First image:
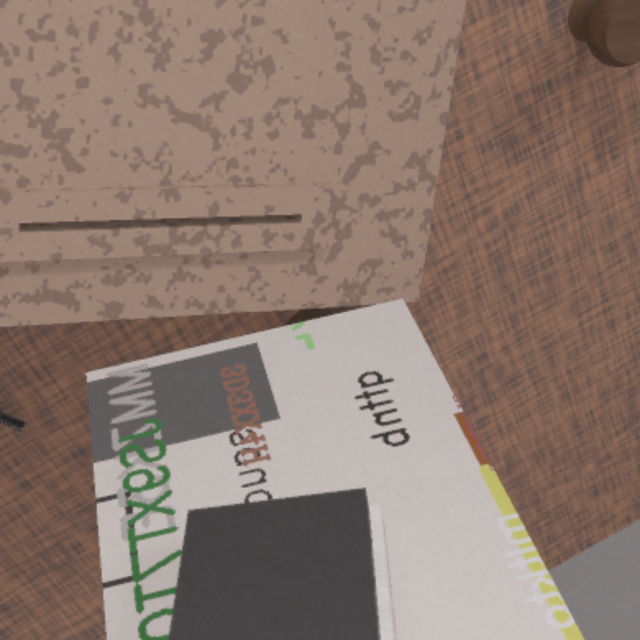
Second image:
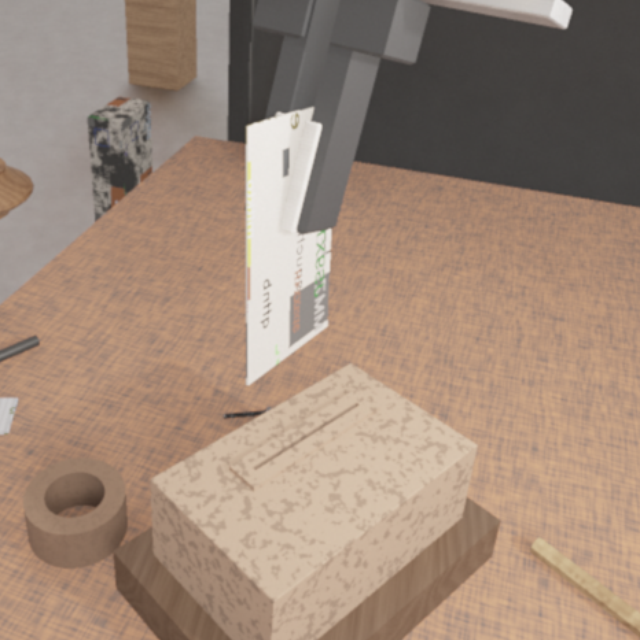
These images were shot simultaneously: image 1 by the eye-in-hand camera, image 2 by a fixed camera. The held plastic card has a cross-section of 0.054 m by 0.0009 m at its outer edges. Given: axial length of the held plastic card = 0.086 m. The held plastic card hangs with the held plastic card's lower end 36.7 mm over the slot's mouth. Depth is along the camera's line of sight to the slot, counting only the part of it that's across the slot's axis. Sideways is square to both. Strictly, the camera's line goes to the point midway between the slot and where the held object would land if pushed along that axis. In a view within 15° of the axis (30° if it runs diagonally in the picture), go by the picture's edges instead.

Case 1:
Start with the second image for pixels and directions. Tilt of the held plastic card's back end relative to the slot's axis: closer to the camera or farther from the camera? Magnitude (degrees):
Farther, 9°
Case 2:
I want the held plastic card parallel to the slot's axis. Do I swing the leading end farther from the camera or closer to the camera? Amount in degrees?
Farther, 9°
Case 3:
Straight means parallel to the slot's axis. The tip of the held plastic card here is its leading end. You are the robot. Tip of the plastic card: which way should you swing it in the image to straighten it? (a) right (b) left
b
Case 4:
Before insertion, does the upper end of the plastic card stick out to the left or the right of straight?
left
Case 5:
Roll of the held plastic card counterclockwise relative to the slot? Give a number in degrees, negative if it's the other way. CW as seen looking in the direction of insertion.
+15
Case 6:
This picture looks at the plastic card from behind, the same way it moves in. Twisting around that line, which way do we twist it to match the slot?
Clockwise.
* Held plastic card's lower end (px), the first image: (246, 336)
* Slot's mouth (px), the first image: (166, 223)
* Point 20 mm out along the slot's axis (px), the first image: (189, 262)
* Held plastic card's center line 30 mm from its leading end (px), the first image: (281, 455)
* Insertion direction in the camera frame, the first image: [-0.29, -0.49, 0.82]
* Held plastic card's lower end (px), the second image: (289, 353)
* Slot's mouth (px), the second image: (308, 434)
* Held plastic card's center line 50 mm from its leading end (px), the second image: (292, 219)
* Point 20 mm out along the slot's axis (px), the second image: (312, 393)
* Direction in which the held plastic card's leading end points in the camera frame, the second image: [0.00, 0.94, 0.33]
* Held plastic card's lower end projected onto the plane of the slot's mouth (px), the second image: (284, 432)
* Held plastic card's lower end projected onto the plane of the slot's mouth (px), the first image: (195, 254)
